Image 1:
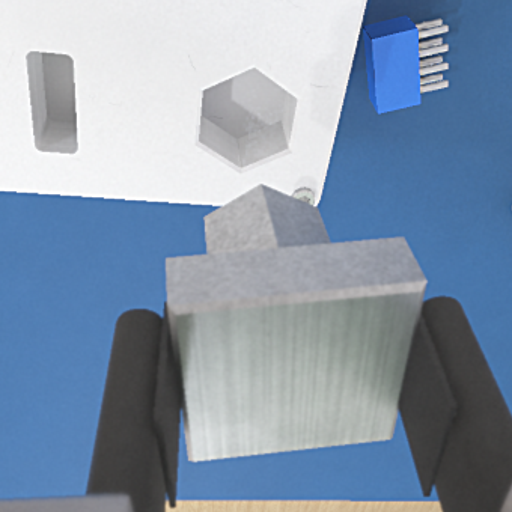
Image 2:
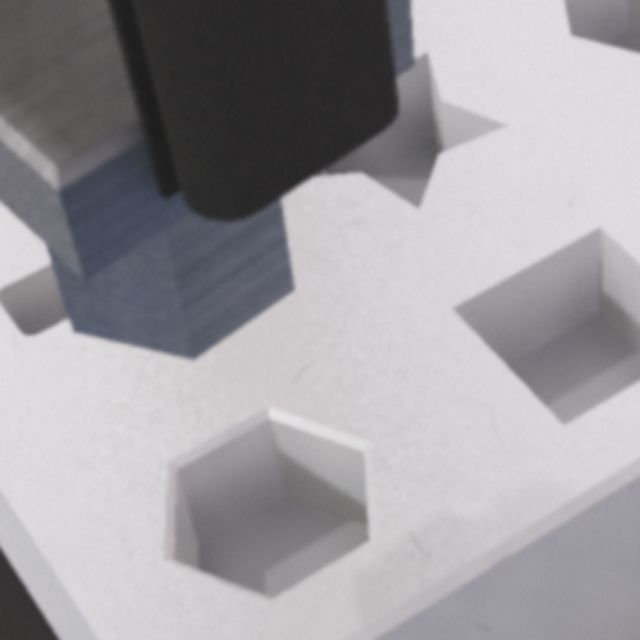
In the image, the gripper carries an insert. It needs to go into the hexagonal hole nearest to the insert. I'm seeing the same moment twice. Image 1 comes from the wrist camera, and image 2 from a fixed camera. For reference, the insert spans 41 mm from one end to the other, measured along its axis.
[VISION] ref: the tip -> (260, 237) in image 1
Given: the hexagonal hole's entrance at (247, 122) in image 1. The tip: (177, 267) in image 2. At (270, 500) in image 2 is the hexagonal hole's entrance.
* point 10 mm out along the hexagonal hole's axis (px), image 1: (250, 139)
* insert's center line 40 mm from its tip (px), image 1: (295, 382)
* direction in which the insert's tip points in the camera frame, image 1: [-0.11, -0.65, 0.75]
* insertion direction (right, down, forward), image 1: [-0.06, -0.65, 0.76]
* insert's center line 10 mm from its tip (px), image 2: (162, 202)
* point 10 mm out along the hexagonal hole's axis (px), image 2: (259, 452)
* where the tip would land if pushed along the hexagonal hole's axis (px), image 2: (241, 517)
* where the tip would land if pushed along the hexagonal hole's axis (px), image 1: (245, 137)
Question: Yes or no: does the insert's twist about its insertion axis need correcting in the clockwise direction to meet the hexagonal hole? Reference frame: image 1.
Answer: Yes
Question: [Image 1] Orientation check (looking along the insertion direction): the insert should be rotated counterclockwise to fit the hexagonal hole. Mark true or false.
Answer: False
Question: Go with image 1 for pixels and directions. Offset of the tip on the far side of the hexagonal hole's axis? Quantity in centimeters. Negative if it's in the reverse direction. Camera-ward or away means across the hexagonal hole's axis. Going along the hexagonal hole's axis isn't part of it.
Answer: 0.41
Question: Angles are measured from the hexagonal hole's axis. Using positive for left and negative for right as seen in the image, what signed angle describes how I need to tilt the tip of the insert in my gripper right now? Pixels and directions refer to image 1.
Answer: -3°
